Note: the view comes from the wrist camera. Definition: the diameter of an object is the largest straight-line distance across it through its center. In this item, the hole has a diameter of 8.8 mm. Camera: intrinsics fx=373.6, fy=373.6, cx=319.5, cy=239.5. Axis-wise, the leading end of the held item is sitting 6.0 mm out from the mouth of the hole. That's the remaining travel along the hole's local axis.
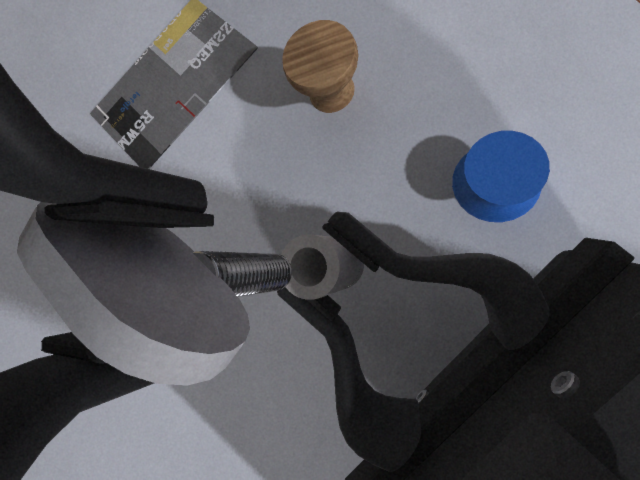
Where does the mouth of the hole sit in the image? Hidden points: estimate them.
(308, 266)
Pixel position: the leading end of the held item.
(276, 272)
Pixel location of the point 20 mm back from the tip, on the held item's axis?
(219, 275)
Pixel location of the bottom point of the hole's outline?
(310, 286)
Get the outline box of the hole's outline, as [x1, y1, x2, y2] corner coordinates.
[290, 247, 326, 286]
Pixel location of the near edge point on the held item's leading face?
(292, 270)
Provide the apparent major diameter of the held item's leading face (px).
36
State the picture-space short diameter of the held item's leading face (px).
32
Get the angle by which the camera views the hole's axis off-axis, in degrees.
22
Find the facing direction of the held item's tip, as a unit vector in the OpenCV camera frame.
[0.36, 0.05, 0.93]
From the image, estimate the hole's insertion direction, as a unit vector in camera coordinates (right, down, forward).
[0.34, 0.03, 0.94]
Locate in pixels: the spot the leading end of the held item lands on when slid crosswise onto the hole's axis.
(297, 268)
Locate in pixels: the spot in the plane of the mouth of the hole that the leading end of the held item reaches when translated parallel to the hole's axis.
(287, 270)
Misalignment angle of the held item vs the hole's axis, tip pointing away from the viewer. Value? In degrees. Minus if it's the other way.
-1
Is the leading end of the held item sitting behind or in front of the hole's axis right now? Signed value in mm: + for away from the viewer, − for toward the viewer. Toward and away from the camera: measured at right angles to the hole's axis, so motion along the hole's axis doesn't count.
5
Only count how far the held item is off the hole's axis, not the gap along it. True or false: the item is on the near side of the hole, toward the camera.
False
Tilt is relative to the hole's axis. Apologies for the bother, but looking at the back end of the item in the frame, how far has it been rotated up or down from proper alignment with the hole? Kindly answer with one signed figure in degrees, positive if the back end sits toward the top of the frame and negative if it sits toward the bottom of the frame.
+2°
